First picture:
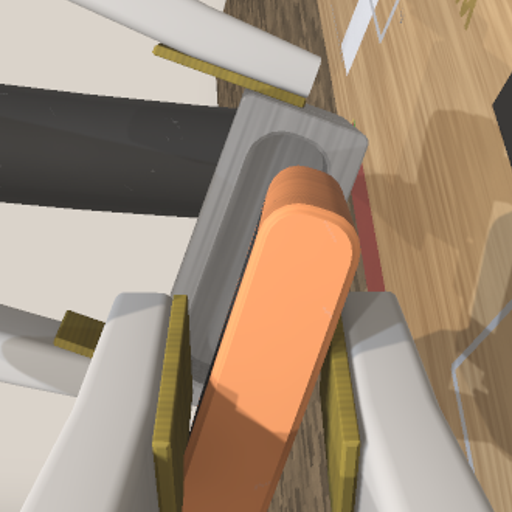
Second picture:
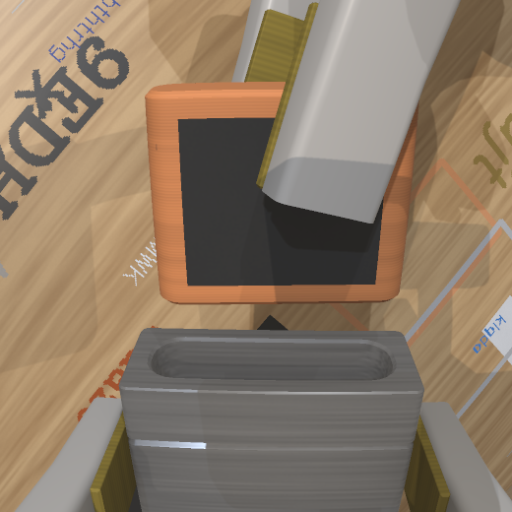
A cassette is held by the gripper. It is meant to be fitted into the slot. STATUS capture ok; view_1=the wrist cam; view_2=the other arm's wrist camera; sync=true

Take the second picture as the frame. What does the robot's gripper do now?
Tilt the cassette's back end 3° away from the camera, pivoting on its leading end. Twist it 2° clockwise, as seen from its back end. Move the cassette 1.6 mm left and 4.3 mm toward the camera. Then guide it straight in.
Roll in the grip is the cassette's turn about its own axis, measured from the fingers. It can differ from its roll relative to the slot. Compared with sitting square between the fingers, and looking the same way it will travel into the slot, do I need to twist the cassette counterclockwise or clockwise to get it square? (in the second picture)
counterclockwise
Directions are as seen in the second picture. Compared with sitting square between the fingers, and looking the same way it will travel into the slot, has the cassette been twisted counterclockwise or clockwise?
clockwise
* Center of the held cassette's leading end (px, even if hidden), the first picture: (270, 303)
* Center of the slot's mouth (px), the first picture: (251, 267)
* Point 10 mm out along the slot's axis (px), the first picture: (251, 281)
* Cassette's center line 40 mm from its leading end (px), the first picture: (260, 381)
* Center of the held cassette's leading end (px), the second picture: (280, 291)
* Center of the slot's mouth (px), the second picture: (272, 358)
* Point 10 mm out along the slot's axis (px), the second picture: (272, 318)
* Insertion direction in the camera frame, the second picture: [-0.01, 0.91, 0.42]
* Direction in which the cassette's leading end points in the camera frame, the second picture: [0.00, 0.88, 0.47]
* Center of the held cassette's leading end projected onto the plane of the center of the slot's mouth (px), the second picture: (279, 348)
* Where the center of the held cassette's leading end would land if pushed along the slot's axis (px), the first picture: (269, 282)
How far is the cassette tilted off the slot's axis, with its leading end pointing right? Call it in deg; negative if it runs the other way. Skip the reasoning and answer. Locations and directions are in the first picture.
3
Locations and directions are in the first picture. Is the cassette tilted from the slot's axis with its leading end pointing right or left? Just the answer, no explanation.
Right
